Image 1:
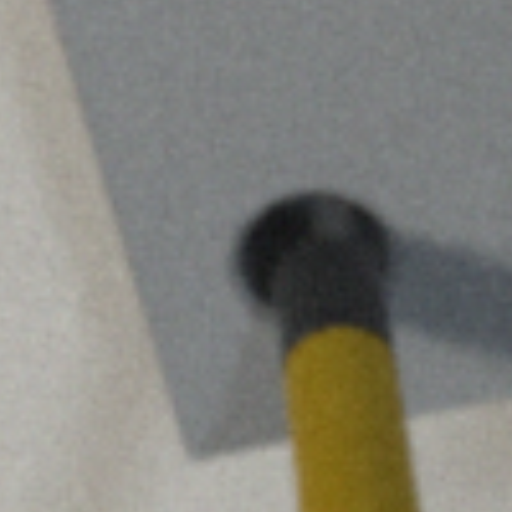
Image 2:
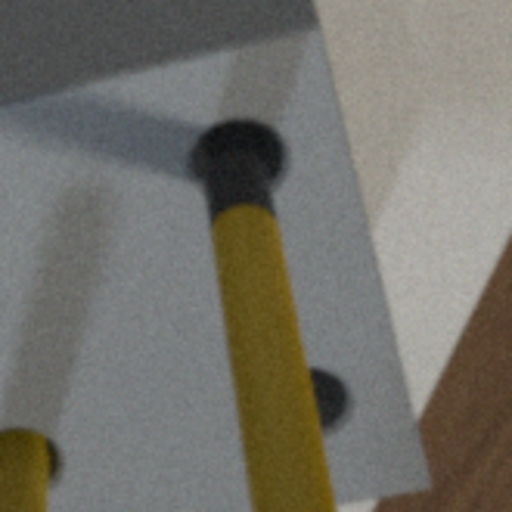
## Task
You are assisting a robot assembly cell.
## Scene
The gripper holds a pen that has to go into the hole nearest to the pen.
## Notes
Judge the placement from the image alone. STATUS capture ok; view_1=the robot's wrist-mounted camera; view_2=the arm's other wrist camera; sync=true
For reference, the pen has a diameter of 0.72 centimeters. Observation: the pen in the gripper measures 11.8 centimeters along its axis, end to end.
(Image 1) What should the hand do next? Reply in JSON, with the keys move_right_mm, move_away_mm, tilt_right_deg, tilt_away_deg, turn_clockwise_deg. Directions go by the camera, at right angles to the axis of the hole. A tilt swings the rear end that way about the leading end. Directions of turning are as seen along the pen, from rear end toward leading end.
{"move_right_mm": -0.6, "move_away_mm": 0.3, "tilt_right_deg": 0, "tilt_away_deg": 0, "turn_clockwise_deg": 0}
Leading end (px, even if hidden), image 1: [326, 273]
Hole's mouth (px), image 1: [315, 263]
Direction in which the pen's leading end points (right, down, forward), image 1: [0.08, -0.50, 0.86]
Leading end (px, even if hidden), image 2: [234, 173]
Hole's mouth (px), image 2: [238, 161]
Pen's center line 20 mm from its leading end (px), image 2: [253, 280]
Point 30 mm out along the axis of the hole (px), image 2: [268, 325]
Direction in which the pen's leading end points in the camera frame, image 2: [0.06, -0.49, 0.87]
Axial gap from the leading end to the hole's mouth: 1.9 mm
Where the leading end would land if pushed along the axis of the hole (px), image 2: [233, 164]
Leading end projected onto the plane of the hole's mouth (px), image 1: [324, 258]
